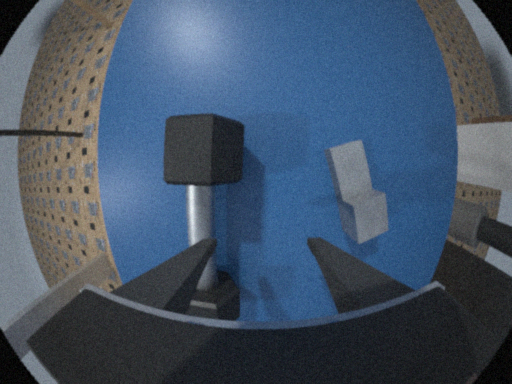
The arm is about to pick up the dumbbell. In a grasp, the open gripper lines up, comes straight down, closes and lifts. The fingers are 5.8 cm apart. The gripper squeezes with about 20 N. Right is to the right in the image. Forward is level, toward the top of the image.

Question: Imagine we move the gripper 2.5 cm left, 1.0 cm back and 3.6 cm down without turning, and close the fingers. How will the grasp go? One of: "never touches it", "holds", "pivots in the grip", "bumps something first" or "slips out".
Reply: bumps something first

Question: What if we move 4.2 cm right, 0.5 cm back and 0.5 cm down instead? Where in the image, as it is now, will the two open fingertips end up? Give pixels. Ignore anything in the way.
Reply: [281, 246] and [358, 240]

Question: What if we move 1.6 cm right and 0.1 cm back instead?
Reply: [241, 243] and [329, 240]

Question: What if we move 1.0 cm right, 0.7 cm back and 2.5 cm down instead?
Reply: [237, 236] and [311, 235]

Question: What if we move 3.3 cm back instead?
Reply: [221, 281] and [301, 280]

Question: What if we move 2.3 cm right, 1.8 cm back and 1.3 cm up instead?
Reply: [251, 277] and [341, 271]

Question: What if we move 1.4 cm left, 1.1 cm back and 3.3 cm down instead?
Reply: [210, 235] and [279, 235]

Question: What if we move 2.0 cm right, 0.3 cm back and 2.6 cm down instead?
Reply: [250, 231] and [323, 229]

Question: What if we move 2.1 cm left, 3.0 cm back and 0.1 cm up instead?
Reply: [192, 275] and [272, 279]
